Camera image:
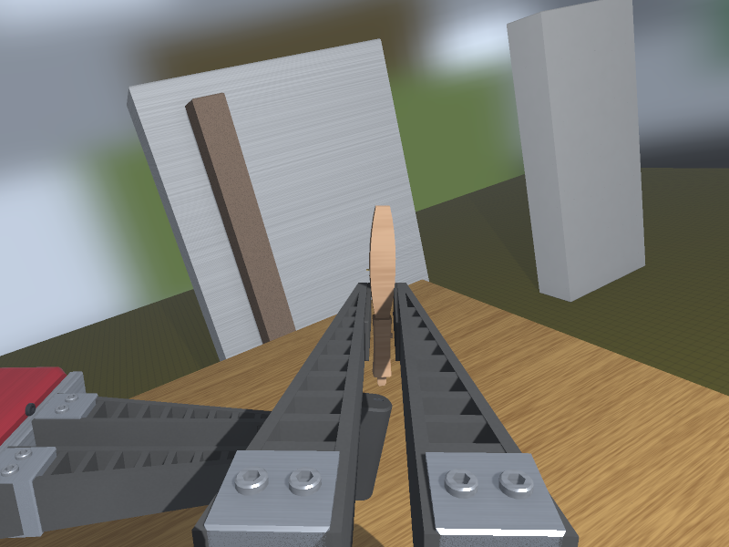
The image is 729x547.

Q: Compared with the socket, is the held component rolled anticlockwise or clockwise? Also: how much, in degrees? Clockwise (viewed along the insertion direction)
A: Can't tell exactly from this view: somewhere between 7 deg clockwise and 43 deg anticlockwise. A closer look or another angle would help.
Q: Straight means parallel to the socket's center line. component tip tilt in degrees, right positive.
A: 11
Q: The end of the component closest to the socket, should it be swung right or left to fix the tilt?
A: It should be swung left.
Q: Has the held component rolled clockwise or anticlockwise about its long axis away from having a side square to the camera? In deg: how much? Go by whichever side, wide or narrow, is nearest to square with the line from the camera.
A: Can't tell exactly from this view: probably between 25 deg clockwise and 25 deg anticlockwise. I'd look again from closer, or from another side.
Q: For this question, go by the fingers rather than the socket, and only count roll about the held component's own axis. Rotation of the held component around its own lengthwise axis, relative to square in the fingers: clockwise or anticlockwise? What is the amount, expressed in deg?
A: Can't tell exactly from this view: probably between 27 deg clockwise and 23 deg anticlockwise. I'd look again from closer, or from another side.
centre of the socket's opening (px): [378, 399]
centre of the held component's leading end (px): [381, 385]
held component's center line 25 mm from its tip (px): [381, 325]
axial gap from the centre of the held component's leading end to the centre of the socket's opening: 6.4 mm
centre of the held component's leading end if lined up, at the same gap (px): [381, 385]
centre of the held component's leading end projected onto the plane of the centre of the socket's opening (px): [378, 399]
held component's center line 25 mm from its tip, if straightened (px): [394, 326]
